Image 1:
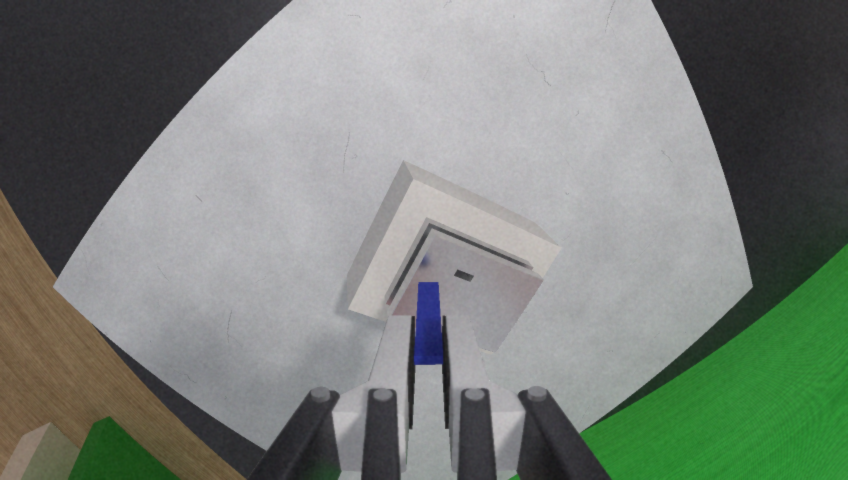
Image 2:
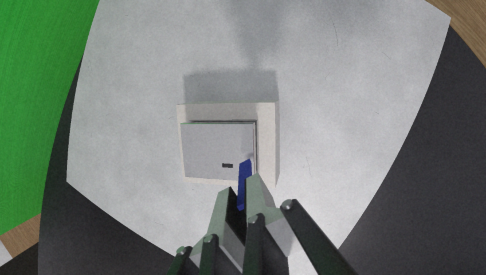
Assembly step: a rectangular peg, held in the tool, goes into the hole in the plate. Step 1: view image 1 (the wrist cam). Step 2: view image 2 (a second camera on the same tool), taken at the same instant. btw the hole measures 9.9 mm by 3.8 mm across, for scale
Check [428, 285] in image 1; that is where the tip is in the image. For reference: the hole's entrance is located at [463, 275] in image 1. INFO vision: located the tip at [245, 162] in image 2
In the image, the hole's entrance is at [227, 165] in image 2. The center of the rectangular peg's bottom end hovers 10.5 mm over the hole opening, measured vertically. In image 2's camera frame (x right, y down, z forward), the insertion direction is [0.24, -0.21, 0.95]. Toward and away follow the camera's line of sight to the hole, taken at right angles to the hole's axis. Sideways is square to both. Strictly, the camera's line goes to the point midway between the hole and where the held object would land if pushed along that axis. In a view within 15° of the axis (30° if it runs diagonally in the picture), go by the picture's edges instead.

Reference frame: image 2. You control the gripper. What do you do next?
Tilt the rectangular peg's tail end 13° to the left and 3° toward the top of the picture, pivoting on its tip. Turn it 27° clockwise, as seen from its tail end. Move the rectangular peg 19 mm to the left and 8 mm toward the bottom of the picture. Then guide it straight in.
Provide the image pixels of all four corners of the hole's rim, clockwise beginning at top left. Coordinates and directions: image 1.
[457, 269], [474, 275], [470, 282], [453, 275]
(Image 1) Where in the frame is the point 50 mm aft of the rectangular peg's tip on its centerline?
[428, 336]
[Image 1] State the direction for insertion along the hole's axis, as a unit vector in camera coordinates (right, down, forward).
[-0.18, -0.41, 0.90]
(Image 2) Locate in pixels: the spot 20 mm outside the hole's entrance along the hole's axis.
[220, 173]
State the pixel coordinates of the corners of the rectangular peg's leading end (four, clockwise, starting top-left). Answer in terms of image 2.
[239, 163], [249, 158], [251, 161], [241, 167]
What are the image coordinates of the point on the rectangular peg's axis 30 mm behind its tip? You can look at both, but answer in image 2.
[245, 178]
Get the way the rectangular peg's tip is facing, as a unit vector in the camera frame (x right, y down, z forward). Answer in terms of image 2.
[0.00, -0.27, 0.96]
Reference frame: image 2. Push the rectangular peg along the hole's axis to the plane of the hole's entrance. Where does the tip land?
[248, 158]
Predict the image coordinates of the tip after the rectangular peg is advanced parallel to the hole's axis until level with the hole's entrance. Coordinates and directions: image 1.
[424, 274]
